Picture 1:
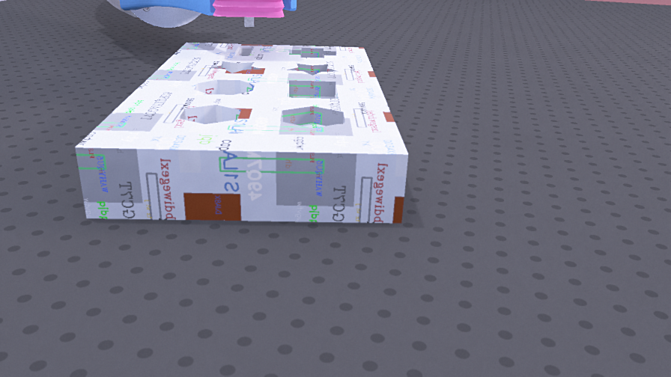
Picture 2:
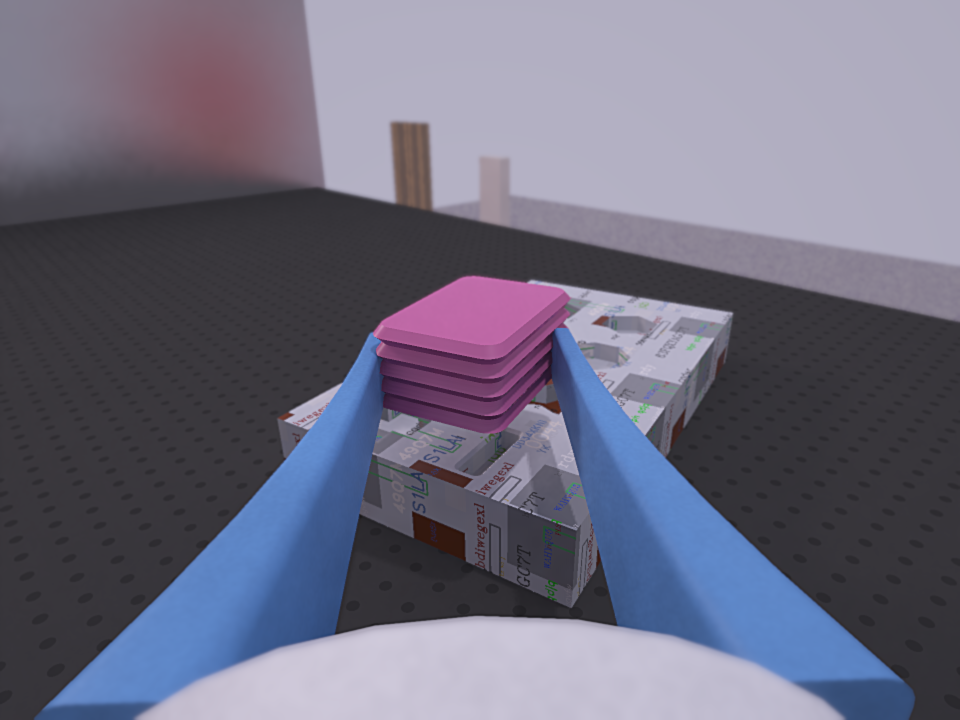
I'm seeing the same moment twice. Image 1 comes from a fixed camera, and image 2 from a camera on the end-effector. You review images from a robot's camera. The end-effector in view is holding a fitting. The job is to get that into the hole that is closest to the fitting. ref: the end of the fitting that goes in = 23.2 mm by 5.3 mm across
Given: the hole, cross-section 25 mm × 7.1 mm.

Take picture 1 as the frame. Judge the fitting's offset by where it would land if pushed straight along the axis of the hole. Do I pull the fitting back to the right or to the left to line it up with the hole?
left
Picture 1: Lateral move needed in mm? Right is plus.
-3.3 mm
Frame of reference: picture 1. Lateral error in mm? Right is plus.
3.3 mm
